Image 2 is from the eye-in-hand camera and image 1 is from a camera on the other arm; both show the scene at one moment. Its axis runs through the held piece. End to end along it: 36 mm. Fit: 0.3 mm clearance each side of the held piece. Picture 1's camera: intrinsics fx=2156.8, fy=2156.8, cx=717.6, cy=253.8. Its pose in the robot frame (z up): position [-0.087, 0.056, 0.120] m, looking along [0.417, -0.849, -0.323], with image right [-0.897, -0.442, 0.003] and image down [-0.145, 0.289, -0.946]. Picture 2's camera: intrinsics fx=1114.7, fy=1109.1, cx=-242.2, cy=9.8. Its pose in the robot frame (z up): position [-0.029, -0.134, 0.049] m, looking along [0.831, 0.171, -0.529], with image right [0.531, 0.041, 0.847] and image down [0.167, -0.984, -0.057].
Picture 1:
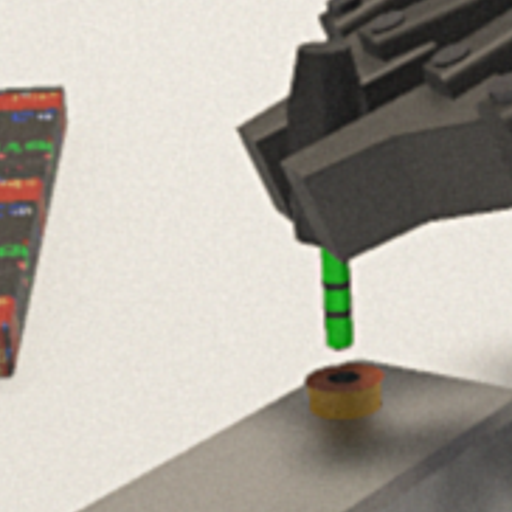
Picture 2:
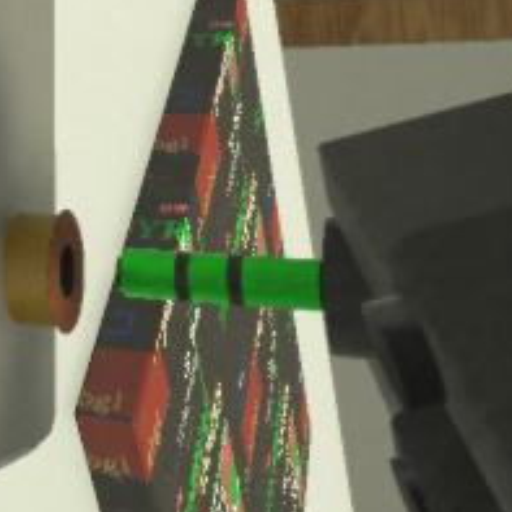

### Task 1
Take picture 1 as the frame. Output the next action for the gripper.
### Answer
It's lined up and straight, so guide it straight in.
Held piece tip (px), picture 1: (340, 347)
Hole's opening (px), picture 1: (344, 377)
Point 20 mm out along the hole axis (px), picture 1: (334, 217)
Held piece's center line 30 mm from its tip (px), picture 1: (326, 101)
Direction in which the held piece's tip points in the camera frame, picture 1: [0.00, 0.95, 0.32]
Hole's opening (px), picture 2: (66, 271)
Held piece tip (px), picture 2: (119, 271)
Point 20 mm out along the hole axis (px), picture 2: (364, 291)
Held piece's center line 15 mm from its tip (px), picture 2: (347, 287)
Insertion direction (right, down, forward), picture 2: [-0.85, 0.06, 0.53]
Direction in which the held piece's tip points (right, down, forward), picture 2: [-0.85, 0.06, 0.53]
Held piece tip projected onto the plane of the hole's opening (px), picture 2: (67, 268)
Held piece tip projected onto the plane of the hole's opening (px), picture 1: (342, 378)
